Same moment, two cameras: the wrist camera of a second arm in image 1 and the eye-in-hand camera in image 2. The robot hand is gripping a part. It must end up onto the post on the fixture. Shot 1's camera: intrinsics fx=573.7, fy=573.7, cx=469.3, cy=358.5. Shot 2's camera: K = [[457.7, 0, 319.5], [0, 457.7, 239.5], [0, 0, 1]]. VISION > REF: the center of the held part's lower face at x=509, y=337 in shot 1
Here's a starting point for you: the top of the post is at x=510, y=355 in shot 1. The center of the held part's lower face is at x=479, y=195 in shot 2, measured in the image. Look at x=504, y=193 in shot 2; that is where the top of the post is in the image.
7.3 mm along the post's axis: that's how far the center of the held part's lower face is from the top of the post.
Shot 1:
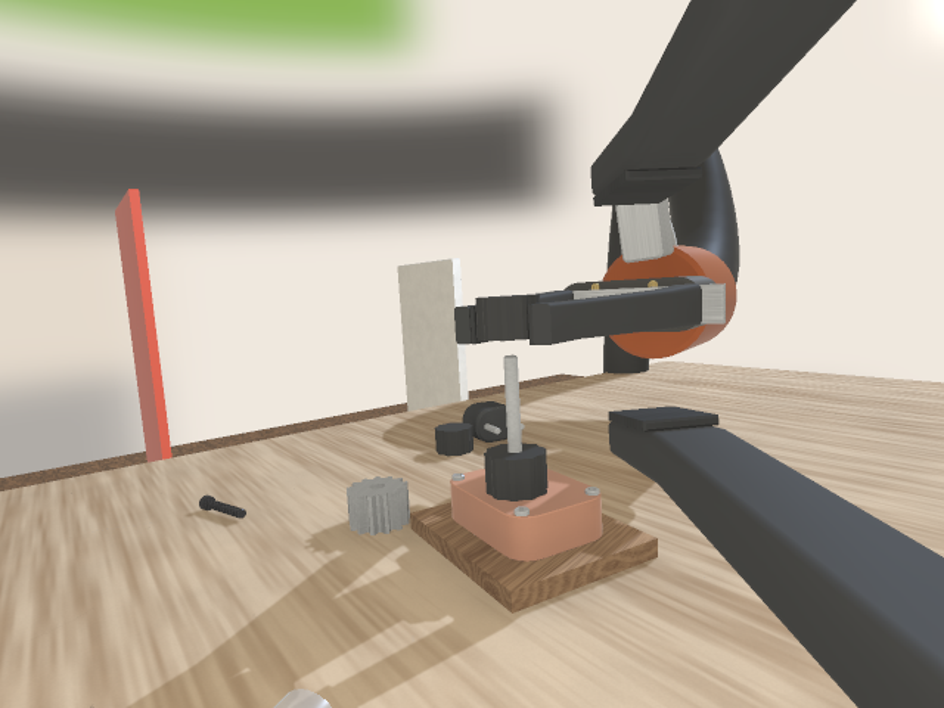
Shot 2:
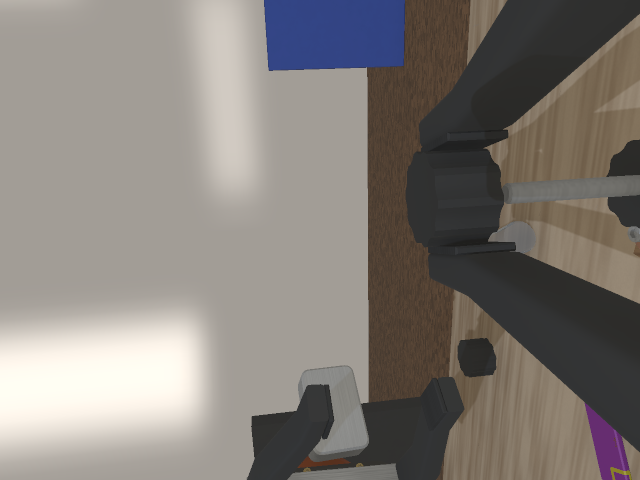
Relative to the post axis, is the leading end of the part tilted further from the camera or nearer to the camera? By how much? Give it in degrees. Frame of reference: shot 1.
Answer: 0.0°
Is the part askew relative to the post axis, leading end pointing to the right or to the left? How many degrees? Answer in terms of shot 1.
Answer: 0.0°
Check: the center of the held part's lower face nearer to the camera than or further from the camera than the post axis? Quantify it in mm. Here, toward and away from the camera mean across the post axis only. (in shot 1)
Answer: 0 mm
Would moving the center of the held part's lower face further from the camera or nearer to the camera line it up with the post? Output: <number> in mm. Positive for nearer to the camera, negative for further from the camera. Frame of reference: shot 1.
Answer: 0
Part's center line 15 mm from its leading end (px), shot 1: x=507, y=300
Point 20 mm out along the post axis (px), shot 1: x=508, y=306
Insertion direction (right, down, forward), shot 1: [0.06, 0.99, 0.12]
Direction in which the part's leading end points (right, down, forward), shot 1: [0.06, 0.99, 0.12]
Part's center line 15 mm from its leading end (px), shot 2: x=426, y=198
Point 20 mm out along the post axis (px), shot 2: x=434, y=198
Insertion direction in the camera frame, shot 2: [0.99, -0.07, 0.11]
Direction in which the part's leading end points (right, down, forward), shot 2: [0.99, -0.07, 0.11]
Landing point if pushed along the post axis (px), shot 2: x=504, y=193
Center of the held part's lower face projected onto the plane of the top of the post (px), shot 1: x=510, y=355
